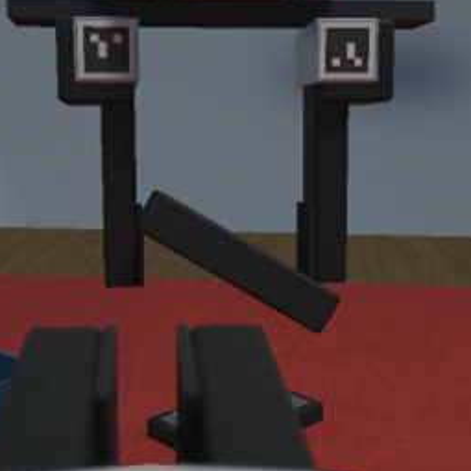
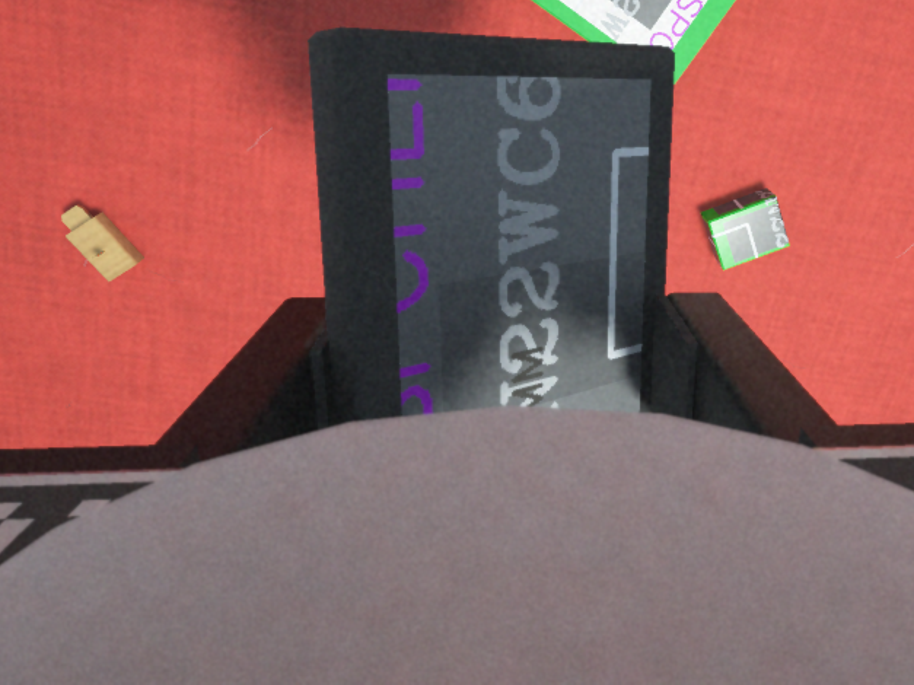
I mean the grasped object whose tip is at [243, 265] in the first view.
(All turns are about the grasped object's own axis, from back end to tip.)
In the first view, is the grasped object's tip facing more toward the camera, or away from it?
toward
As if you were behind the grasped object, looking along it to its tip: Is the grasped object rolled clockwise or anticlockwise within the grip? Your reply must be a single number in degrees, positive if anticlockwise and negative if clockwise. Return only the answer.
+31
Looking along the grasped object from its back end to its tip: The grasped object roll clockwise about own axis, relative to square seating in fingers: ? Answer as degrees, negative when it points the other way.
-31
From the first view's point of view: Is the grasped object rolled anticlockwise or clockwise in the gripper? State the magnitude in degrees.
clockwise, 31°
